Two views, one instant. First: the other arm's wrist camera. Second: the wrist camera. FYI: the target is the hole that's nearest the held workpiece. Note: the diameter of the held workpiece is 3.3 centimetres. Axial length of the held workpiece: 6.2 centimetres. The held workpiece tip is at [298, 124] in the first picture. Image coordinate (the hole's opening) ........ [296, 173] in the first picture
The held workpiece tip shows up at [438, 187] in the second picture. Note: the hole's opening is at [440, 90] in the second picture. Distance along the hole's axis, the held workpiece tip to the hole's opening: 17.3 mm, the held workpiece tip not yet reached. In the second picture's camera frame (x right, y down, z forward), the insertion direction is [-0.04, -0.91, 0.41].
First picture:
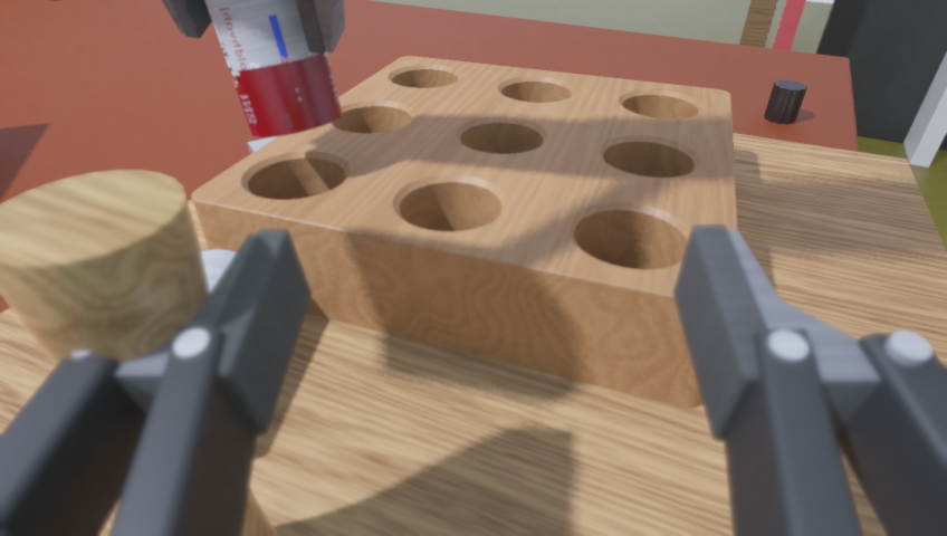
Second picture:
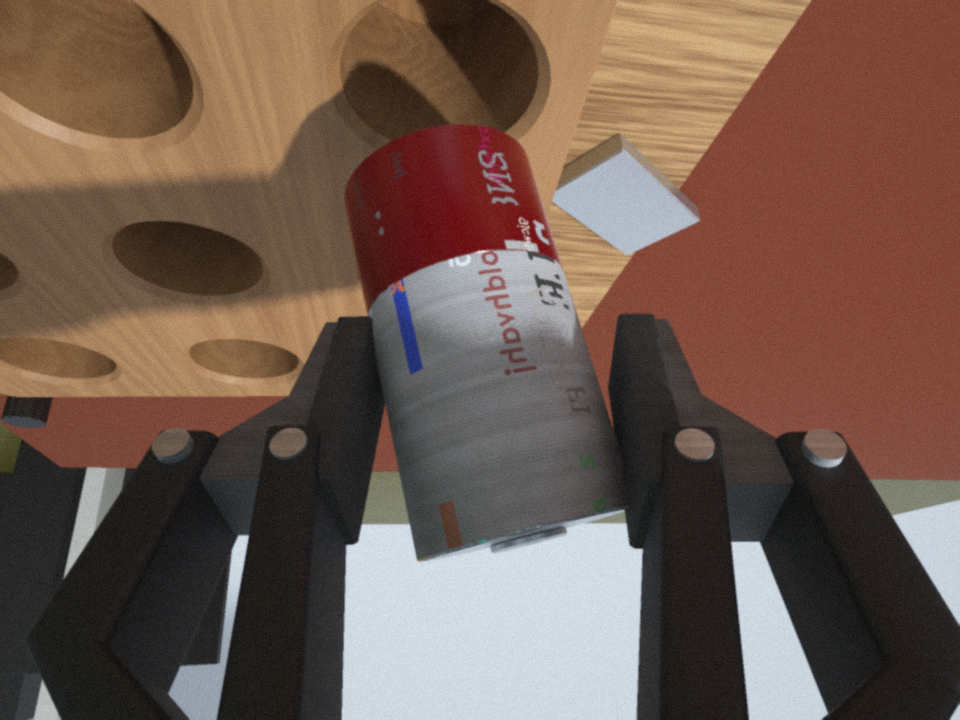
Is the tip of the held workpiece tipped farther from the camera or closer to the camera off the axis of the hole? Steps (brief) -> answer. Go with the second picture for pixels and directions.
If it were straight, the held workpiece would be seen about 51° from end-on
It's seen about 57° from end-on
Its back end leans 57 - 51 = 6° farther from the camera, so its tip points closer to the camera
=> Closer

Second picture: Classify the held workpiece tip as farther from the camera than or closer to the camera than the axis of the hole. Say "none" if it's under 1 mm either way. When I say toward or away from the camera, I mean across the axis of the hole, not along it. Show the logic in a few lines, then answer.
The second picture: tip at [438, 187], hole at [440, 90]
The first picture: tip at [298, 124], hole at [296, 173]
Let g be the gap along the axis, d the offset away from the second picture's camera, and s the offset to the right in the second picture
s ≈ -0.9 mm
In the second picture it looks 15.8 mm out along the axis: 0.68 g + 0.73 d = 15.8
In the first picture it looks 17.4 mm out along the axis: 0.9 g + 0.36 d + 0.24 s = 17.4
Solving: g = 17.4 mm, d = 5.4 mm
=> Farther

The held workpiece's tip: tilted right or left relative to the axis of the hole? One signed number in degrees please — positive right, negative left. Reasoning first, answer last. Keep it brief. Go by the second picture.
Tip at [438, 187]
50 mm back along its center line: [508, 462]
If it were straight, that would be at [444, 465]
The difference has a component of 66.4 px right
At about 6.73 px/mm, that's 66.4 / 6.73 = 9.9 mm
Its back end leans asin(9.9 / 50) = 11° that way, so its tip points left
=> -11
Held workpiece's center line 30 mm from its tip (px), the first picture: [271, 36]
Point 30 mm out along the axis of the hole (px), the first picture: [281, 94]
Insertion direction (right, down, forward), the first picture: [-0.01, 0.81, 0.59]
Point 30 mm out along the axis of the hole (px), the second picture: [444, 228]
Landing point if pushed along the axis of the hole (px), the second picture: [436, 113]
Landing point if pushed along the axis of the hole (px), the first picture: [306, 167]

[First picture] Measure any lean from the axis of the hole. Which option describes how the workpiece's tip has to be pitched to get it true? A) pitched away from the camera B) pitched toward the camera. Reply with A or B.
A

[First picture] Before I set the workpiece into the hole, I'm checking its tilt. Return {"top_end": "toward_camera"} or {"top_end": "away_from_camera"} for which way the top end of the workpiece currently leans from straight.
{"top_end": "away_from_camera"}

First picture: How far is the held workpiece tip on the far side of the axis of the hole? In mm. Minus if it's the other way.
4.1

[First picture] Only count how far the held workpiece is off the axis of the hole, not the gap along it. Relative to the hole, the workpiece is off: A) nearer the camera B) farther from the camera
B
